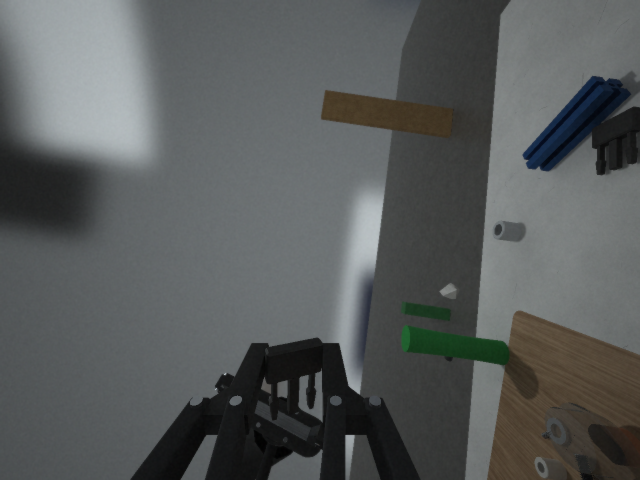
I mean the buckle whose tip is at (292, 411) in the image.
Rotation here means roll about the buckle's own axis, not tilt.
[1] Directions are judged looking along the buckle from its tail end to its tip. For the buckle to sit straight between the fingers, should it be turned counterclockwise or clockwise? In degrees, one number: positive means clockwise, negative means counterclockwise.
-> +23

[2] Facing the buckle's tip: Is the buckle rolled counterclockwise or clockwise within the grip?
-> Clockwise

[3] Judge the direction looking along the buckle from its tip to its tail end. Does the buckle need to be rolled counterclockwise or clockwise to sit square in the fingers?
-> Counterclockwise
